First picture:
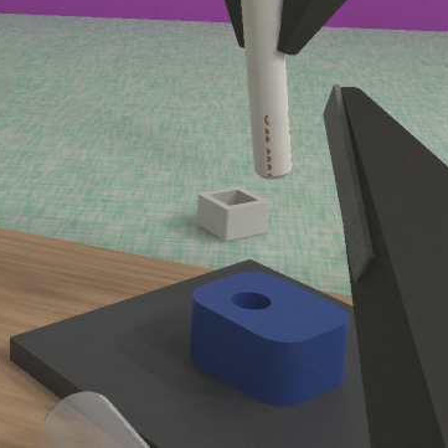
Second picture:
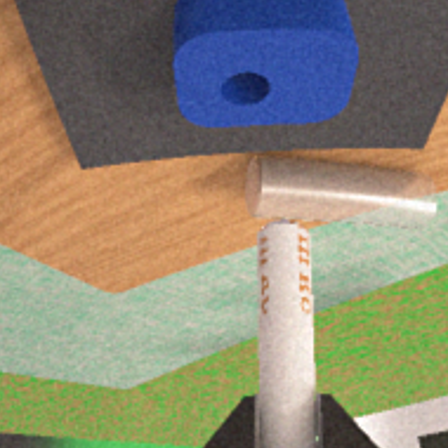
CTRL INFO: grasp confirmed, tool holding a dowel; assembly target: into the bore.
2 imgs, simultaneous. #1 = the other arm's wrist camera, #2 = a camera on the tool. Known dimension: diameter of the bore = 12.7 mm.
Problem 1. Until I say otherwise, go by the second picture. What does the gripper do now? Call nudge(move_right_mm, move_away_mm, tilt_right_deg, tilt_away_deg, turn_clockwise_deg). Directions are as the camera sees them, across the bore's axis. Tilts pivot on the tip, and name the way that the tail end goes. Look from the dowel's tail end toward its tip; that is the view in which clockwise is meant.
nudge(-5.1, 0.4, 5, -6, 0)
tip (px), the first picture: x=273, y=174
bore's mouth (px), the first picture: x=251, y=300
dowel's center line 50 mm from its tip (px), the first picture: x=262, y=12
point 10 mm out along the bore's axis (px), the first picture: x=253, y=271
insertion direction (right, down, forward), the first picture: [-0.01, 0.97, 0.26]
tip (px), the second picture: x=283, y=227
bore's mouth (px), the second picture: x=245, y=89
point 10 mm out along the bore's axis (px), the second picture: x=248, y=117
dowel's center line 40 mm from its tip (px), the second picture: x=287, y=410
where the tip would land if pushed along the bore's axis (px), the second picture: x=265, y=85
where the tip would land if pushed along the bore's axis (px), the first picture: x=264, y=305
